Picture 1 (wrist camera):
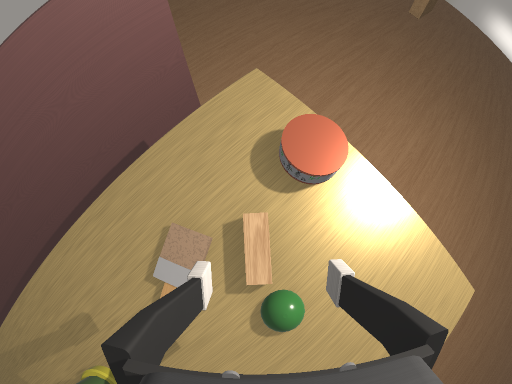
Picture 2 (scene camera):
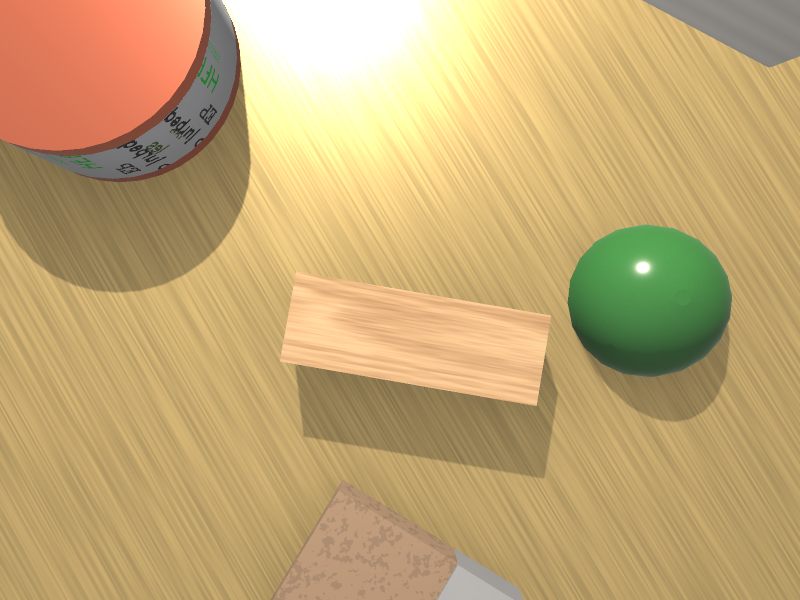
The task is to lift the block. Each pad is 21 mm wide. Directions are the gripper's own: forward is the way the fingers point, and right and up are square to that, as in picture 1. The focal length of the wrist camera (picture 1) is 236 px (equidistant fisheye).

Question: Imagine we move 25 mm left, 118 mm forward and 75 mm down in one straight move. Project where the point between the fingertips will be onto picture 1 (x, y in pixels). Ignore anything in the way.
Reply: [243, 291]

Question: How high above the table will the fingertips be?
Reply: -15 mm

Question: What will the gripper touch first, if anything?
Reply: The dome

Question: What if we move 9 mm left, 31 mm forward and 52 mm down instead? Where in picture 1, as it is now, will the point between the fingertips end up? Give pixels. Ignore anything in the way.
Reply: [256, 315]

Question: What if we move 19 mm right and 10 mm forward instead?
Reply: [295, 271]

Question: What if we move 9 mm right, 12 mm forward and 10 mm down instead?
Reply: [281, 283]

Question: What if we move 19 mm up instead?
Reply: [270, 252]
